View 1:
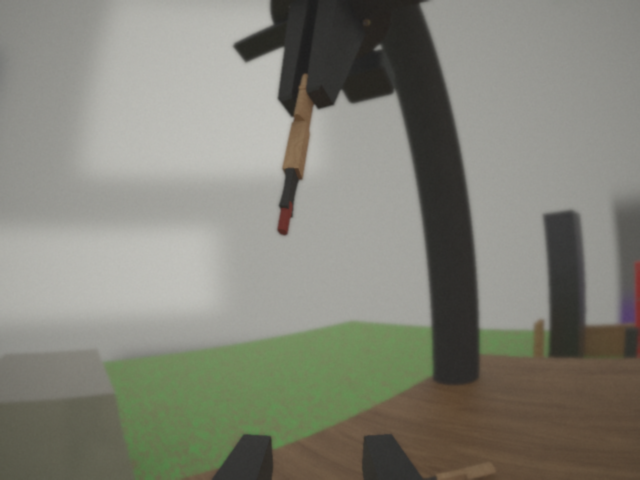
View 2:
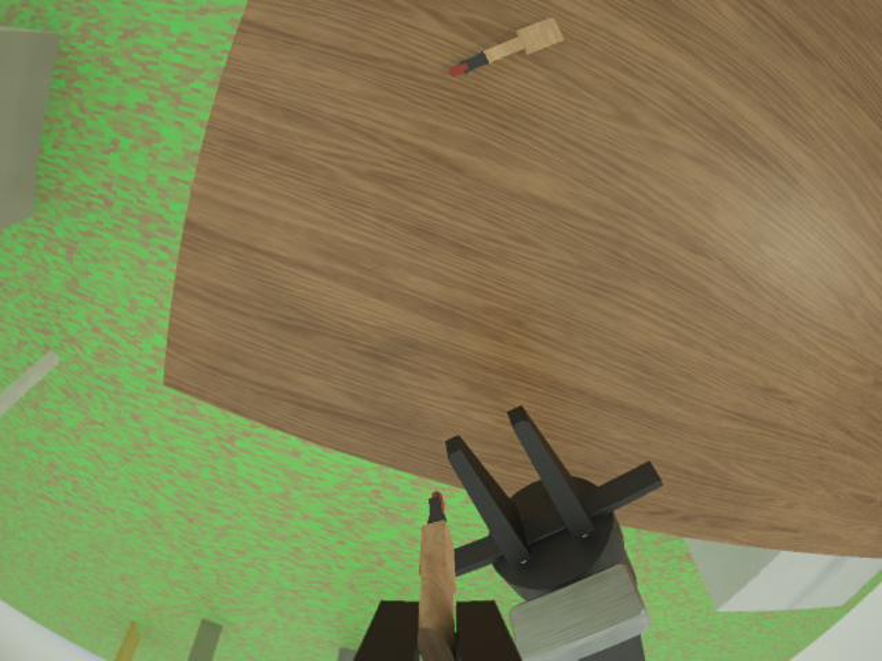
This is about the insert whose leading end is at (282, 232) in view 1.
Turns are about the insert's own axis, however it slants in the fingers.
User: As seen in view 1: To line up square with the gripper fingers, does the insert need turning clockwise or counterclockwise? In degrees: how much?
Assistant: Counterclockwise, 17 deg

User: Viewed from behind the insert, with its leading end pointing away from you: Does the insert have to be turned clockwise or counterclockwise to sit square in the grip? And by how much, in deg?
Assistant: Clockwise, 17 deg

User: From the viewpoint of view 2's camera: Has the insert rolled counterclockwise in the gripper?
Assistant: Yes

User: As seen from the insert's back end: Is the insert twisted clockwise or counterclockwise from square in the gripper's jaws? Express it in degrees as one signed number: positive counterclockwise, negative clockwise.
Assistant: 17
